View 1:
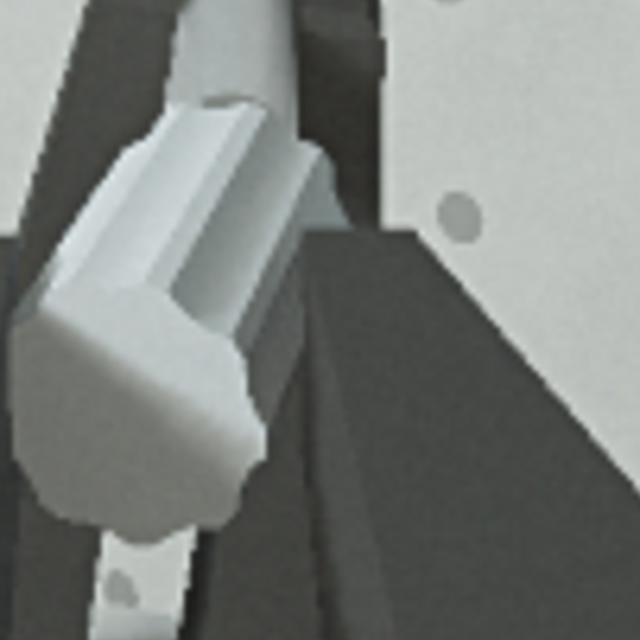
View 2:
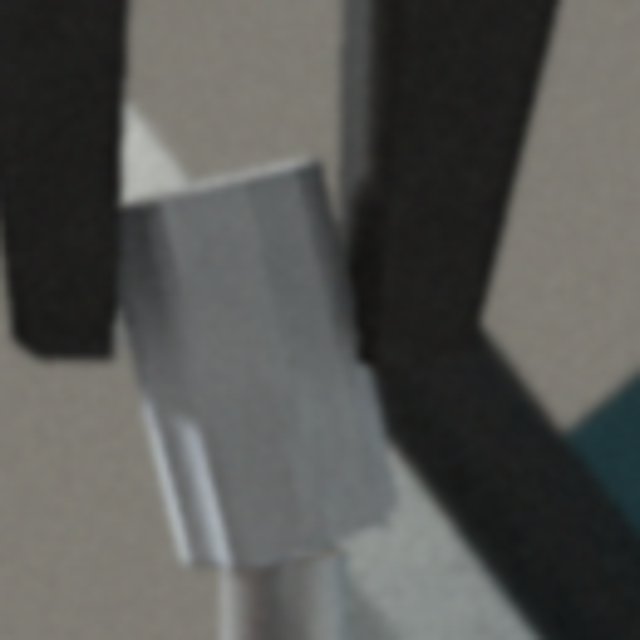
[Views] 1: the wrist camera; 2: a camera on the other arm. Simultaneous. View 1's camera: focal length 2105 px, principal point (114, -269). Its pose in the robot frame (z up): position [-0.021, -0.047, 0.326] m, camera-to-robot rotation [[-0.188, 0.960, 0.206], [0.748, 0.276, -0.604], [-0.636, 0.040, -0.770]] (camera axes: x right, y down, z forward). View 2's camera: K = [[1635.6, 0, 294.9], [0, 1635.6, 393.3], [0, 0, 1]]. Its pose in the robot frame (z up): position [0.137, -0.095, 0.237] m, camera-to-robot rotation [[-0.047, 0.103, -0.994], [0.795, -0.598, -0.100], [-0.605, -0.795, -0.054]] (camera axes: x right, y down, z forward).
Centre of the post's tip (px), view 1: (230, 158)
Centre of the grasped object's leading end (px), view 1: (231, 212)
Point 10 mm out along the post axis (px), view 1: (227, 234)
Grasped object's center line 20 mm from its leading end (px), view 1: (140, 382)
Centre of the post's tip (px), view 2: (283, 547)
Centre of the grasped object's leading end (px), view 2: (290, 531)
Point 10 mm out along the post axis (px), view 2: (282, 400)
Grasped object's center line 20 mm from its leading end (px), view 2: (218, 233)
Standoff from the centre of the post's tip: 1.7 mm
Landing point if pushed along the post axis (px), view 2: (290, 556)
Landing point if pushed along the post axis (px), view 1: (231, 199)
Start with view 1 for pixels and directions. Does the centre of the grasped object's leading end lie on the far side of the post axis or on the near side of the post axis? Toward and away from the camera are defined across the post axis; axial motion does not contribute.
Far side
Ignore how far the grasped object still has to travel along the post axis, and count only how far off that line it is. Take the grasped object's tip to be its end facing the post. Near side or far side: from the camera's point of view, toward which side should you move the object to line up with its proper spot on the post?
Near side
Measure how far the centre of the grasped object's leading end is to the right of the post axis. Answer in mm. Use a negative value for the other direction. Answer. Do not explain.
0.1
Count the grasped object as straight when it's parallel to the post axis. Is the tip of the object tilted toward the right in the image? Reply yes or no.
yes
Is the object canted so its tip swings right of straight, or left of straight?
Right
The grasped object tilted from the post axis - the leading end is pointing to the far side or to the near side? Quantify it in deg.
Near side, 1°
